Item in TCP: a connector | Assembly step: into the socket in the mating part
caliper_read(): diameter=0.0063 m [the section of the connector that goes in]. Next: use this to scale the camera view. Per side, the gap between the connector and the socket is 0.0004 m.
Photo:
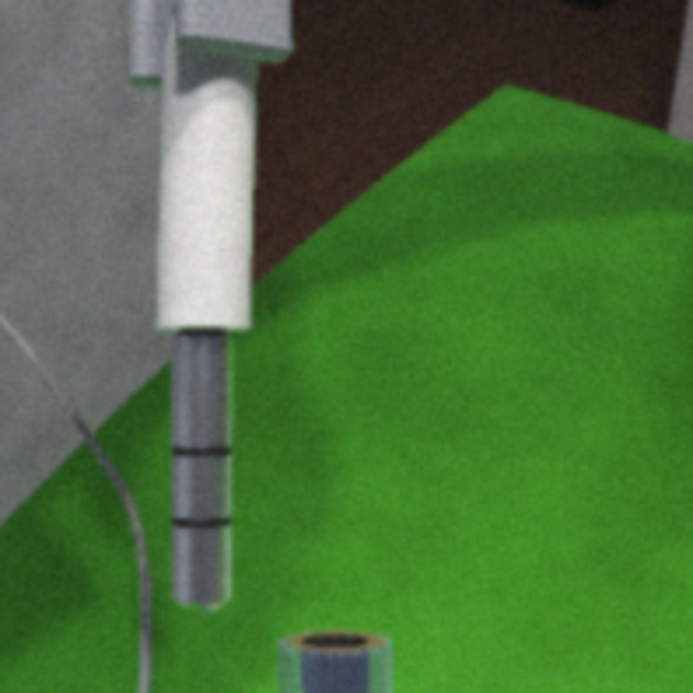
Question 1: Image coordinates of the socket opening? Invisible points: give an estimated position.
[335, 641]
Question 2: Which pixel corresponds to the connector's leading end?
[201, 606]
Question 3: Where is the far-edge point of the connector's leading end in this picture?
[202, 602]
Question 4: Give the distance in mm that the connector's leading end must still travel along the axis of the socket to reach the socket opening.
2.9 mm
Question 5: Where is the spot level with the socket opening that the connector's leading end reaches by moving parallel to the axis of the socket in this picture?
[202, 633]
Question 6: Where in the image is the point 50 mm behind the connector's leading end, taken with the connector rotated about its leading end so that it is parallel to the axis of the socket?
[196, 148]
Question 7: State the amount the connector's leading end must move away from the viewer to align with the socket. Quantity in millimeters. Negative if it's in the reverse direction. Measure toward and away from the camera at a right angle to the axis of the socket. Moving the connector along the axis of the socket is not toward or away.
-5.5
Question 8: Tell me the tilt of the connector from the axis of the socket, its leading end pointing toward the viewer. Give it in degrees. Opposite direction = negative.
-1
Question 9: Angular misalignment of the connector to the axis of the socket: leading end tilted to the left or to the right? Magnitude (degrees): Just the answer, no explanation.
left, 1°
